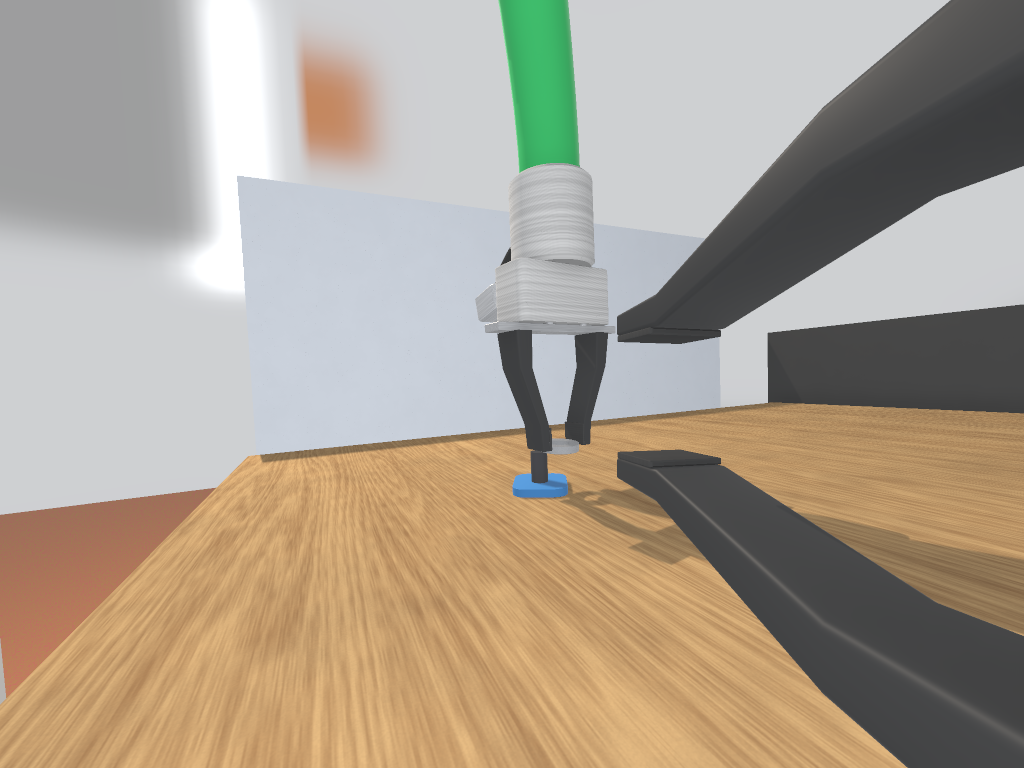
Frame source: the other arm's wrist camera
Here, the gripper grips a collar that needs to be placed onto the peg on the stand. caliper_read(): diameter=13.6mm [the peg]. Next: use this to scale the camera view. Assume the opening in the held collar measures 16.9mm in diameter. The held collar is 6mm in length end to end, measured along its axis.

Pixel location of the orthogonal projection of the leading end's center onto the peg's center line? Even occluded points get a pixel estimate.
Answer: [538, 448]
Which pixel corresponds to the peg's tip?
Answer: [538, 451]
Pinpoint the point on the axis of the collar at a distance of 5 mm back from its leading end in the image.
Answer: [558, 443]
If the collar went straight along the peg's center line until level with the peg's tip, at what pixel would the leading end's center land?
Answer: [558, 452]
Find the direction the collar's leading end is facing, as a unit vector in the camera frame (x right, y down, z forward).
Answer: [0.01, 1.00, 0.10]
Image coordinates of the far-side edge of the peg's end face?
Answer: [538, 449]
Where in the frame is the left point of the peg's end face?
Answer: [530, 451]
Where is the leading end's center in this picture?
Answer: [558, 449]
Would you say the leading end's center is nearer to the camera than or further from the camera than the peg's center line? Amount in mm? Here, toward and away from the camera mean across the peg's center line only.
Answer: Can't tell exactly from this view: somewhere between 15.0 mm nearer and 3.0 mm further. A closer look or another angle would help.
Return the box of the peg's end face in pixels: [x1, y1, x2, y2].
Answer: [530, 449, 546, 453]
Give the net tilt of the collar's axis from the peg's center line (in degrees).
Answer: 4°
